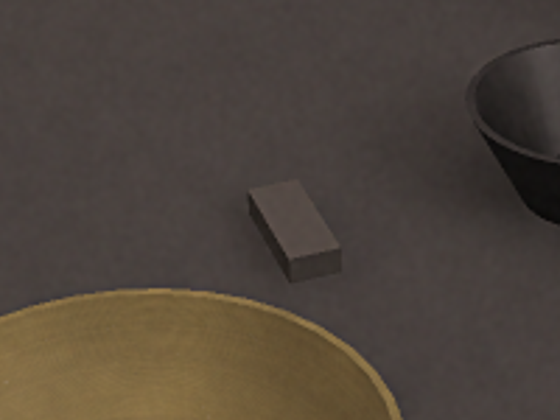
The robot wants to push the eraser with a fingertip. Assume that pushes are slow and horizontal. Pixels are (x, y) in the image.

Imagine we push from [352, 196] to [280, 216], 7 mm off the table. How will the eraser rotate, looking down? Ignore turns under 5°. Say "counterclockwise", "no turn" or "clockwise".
counterclockwise
